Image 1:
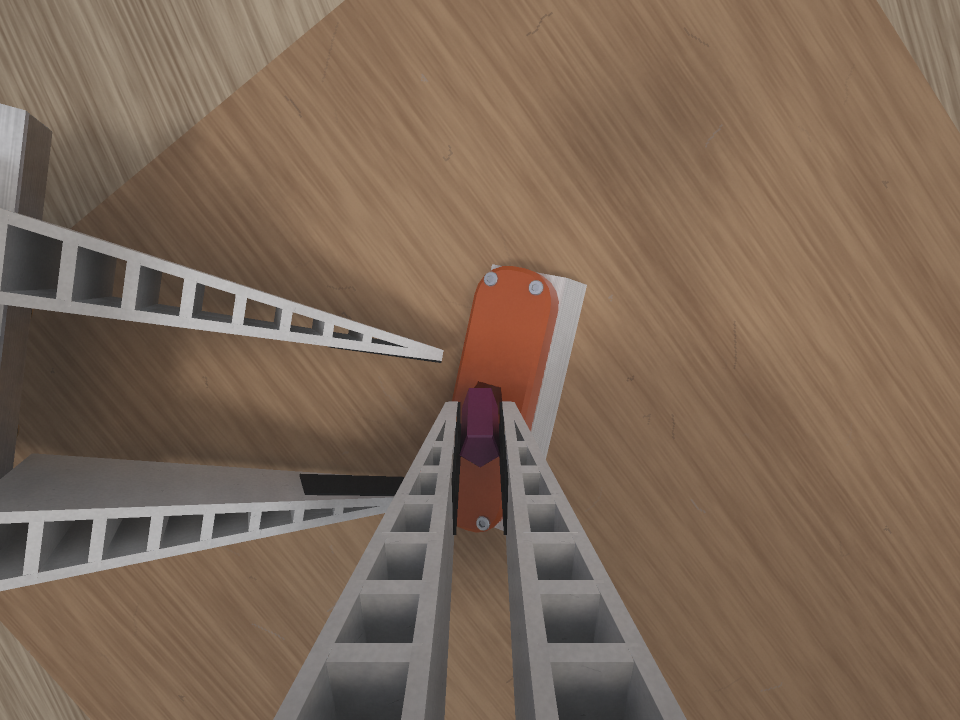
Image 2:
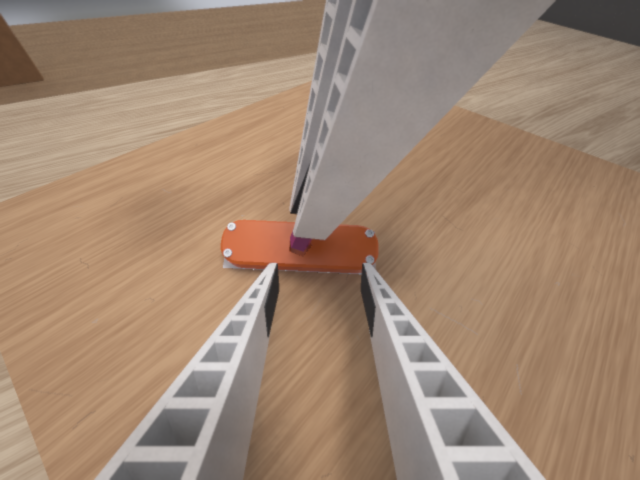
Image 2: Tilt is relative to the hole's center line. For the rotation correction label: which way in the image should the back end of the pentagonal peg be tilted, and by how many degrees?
Left, 24°
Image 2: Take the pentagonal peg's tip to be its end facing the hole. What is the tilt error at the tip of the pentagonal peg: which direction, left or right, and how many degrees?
Left, 24°
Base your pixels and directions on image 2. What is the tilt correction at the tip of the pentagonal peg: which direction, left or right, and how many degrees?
Right, 24°
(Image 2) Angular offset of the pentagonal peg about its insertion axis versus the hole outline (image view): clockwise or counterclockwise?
counterclockwise
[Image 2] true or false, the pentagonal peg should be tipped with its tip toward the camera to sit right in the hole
false
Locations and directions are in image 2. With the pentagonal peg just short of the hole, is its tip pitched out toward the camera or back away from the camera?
Out toward the camera
